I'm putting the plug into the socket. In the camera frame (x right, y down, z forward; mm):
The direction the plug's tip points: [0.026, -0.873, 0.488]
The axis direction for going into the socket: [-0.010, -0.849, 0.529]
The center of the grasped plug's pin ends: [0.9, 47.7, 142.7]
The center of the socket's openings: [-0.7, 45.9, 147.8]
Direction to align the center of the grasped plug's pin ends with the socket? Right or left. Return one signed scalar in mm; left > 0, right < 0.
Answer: 1.6

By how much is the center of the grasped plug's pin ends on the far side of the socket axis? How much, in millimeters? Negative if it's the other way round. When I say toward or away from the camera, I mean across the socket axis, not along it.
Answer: -3.4

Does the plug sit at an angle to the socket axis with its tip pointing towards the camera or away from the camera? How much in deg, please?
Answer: towards, 3°

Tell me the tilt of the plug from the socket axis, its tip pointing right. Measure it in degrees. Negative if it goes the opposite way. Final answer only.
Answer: 2
